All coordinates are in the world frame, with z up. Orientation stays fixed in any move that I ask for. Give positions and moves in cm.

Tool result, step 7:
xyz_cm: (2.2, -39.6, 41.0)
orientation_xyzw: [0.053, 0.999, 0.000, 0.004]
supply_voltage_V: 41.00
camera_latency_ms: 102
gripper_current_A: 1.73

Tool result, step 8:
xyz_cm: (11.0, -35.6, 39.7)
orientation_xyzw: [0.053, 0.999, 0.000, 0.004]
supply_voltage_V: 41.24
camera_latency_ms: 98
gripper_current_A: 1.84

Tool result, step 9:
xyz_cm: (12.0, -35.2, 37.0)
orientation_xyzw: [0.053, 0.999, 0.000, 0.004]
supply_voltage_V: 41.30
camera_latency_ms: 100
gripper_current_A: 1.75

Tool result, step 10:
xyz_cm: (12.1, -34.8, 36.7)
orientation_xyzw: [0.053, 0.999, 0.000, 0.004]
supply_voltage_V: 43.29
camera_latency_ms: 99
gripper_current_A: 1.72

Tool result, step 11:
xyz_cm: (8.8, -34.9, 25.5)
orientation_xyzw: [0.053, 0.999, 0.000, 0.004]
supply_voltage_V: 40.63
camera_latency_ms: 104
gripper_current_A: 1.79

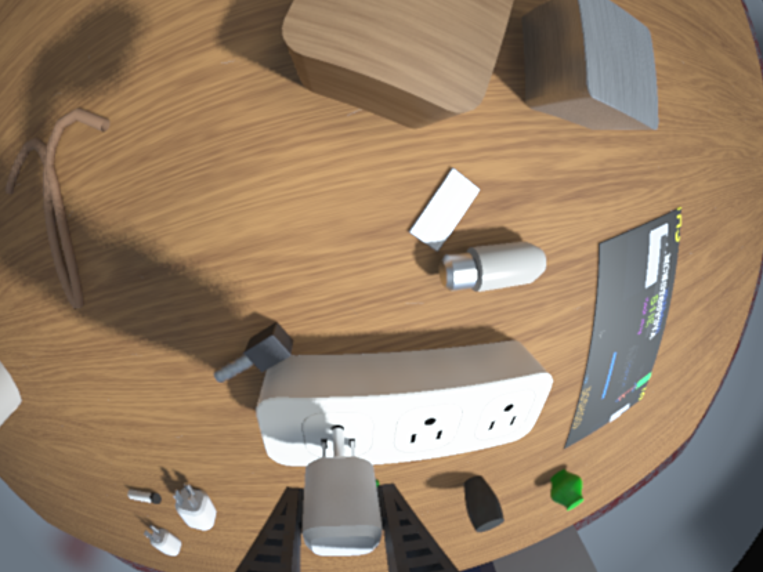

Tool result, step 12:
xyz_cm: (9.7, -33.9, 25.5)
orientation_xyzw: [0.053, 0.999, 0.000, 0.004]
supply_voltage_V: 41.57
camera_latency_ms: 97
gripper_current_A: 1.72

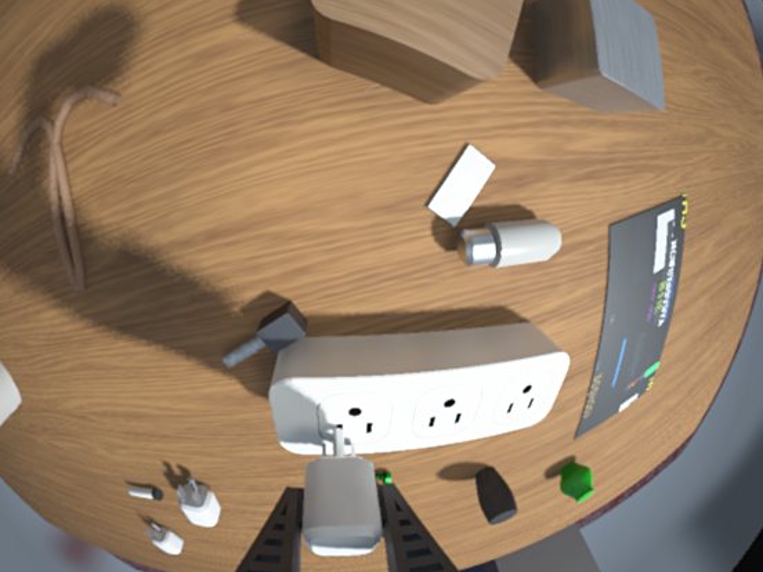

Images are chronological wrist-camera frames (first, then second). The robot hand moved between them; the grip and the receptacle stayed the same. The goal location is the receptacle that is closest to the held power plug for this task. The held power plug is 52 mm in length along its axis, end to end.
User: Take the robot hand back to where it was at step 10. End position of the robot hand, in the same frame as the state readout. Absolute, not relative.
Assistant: (12.1, -34.8, 36.7)
